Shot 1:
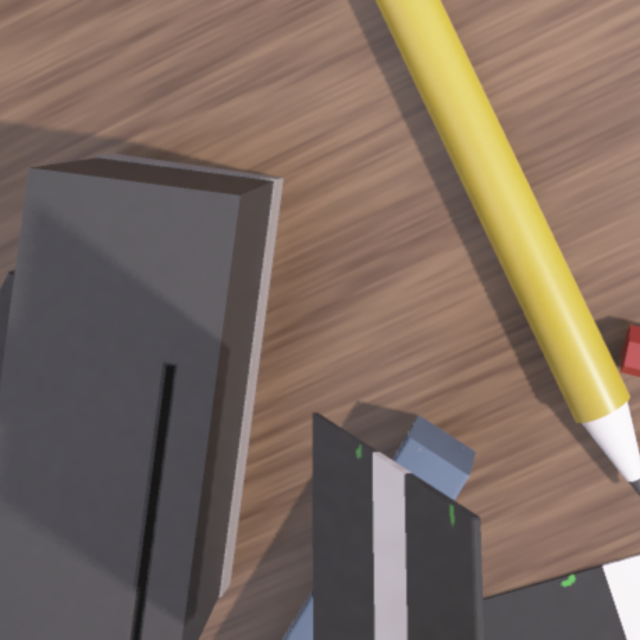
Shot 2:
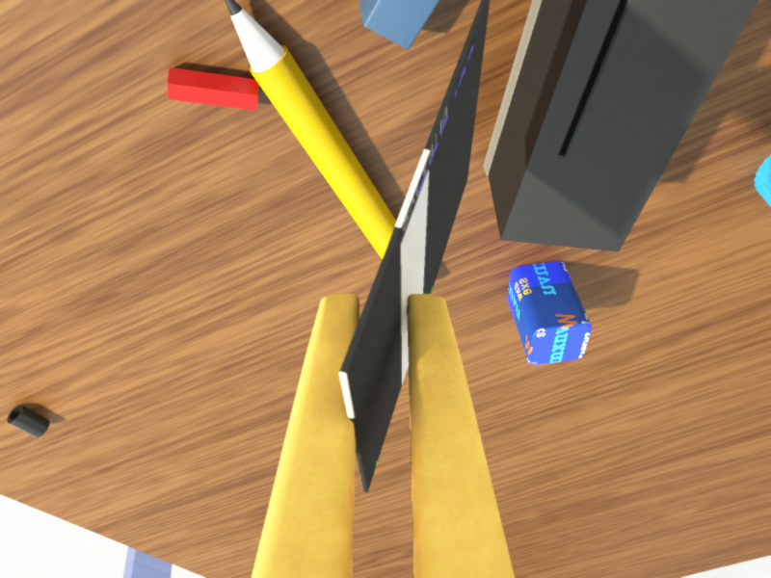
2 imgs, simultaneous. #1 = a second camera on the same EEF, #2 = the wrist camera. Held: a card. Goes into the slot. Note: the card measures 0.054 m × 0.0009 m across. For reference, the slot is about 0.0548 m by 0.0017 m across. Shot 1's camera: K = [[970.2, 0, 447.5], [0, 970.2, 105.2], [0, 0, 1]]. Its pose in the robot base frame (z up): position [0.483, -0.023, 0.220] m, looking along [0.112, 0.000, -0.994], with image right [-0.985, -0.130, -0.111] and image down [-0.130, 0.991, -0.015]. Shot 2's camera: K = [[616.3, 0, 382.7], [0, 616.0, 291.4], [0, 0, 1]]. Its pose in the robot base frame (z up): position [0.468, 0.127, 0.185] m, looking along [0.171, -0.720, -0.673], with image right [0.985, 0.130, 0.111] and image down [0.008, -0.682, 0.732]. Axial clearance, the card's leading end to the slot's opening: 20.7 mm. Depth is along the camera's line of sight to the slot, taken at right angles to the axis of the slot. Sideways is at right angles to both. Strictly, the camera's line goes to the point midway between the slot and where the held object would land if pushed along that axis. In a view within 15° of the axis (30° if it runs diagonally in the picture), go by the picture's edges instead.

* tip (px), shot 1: [315, 579]
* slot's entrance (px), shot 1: [150, 510]
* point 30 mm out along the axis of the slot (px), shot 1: [92, 589]
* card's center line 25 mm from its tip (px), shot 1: [344, 627]
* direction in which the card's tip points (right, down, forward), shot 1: [-0.30, 0.19, 0.94]
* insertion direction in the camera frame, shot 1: [0.00, 0.00, 1.00]
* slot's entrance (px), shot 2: [598, 66]
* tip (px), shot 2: [476, 96]
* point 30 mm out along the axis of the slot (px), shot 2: [630, 130]
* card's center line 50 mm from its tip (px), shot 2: [417, 268]
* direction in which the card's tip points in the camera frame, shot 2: [0.30, -0.81, 0.51]
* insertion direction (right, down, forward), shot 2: [0.00, -0.73, 0.69]
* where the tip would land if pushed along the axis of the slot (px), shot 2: [467, 55]
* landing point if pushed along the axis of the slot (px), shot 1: [330, 526]
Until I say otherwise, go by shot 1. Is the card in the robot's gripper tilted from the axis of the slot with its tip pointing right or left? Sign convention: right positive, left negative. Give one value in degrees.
-11
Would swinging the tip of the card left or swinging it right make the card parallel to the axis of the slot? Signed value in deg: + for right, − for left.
+11
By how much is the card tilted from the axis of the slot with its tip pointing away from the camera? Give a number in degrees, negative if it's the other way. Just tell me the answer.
+18
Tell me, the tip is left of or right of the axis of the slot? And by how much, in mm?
right, 31.7 mm
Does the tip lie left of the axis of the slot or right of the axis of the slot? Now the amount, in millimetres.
right, 31.7 mm
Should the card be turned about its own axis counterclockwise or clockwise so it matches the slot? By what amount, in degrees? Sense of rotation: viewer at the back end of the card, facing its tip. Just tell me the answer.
clockwise, 7°
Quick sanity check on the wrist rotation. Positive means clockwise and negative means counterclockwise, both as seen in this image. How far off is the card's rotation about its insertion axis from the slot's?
-7°
